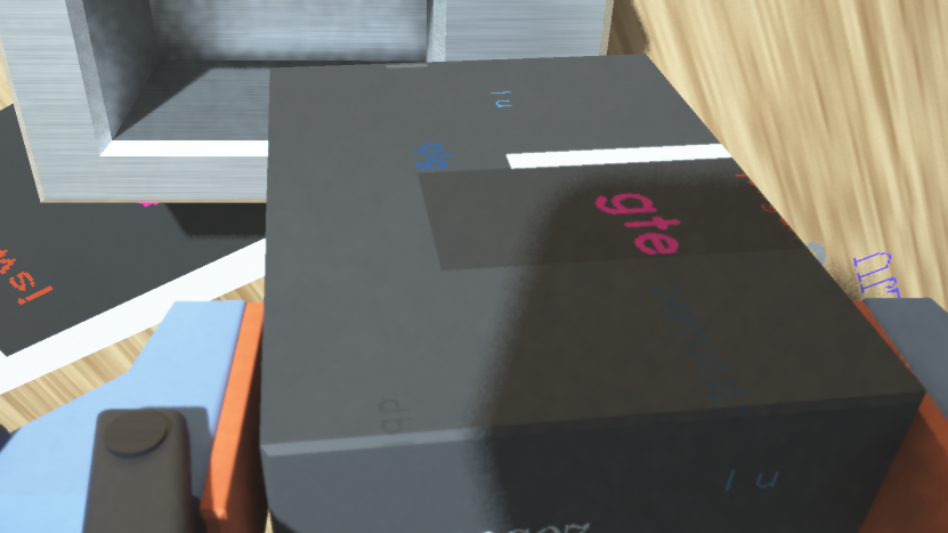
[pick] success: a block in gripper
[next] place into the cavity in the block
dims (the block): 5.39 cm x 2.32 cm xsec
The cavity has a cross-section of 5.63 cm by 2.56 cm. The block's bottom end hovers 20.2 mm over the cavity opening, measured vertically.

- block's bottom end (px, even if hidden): (458, 133)
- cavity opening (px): (264, 75)
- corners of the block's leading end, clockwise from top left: (274, 70), (639, 56), (617, 188), (287, 206)
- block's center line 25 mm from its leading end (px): (488, 221)
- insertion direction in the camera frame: [-0.02, -0.59, 0.81]
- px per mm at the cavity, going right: 6.1
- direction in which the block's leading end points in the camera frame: [-0.12, -0.61, 0.79]
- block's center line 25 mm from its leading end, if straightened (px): (469, 218)
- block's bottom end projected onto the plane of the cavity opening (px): (452, 81)
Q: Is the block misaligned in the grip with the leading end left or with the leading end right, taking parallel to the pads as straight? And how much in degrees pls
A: 6° left
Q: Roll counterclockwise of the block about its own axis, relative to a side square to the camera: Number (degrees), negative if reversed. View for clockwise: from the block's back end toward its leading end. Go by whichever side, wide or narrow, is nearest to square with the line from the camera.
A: -19
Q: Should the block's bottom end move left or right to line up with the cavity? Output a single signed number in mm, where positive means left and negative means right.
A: +31.3
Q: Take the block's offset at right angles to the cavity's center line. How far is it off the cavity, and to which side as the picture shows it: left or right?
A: 31.3 mm to the right
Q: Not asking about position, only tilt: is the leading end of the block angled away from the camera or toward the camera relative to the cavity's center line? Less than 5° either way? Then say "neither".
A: neither
